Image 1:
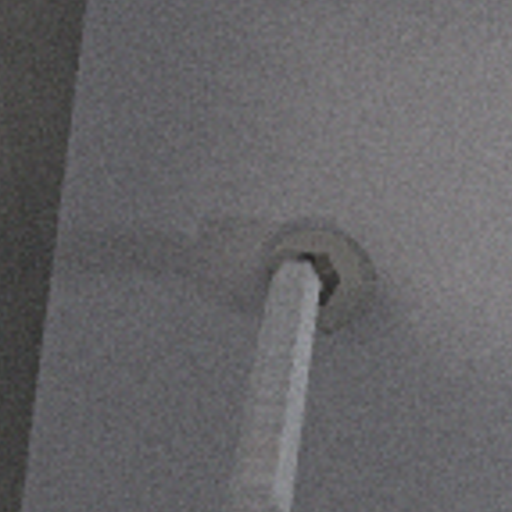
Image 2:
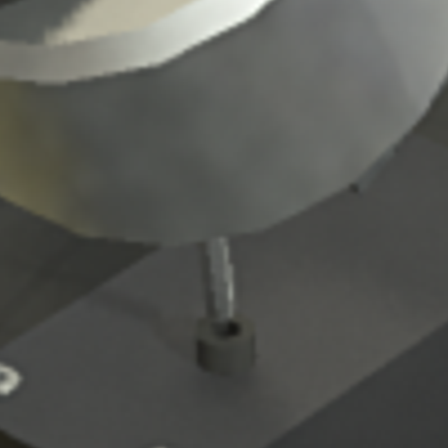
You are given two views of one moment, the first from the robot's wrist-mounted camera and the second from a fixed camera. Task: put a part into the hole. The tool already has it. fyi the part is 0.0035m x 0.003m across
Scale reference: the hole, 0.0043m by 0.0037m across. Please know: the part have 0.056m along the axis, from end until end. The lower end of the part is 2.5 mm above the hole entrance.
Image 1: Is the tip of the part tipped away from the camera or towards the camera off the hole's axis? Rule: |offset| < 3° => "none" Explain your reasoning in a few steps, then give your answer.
Tip at (296, 280)
30 mm back along its center line: (264, 465)
If it were straight, that would be at (140, 259)
The difference has a component of 136.5 px towards the camera
At about 17.24 px/mm, that's 136.5 / 17.24 = 7.9 mm
Its tail end leans asin(7.9 / 30) = 15° that way, so its tip points away from the camera
So: Away
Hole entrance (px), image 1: (312, 279)
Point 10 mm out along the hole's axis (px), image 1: (270, 273)
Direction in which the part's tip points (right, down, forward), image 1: [0.01, -0.18, 0.98]
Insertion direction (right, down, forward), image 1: [0.24, 0.19, 0.95]
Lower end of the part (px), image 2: (220, 310)
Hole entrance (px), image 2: (225, 328)
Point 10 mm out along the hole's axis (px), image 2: (223, 259)
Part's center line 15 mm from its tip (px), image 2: (212, 245)
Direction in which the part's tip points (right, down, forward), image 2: [0.13, 0.54, 0.83]
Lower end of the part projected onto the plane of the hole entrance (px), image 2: (221, 328)
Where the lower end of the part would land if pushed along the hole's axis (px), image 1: (306, 281)
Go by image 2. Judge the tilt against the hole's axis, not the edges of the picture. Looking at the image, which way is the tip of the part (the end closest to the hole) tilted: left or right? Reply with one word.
right
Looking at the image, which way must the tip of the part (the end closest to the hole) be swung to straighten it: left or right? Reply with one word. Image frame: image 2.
left
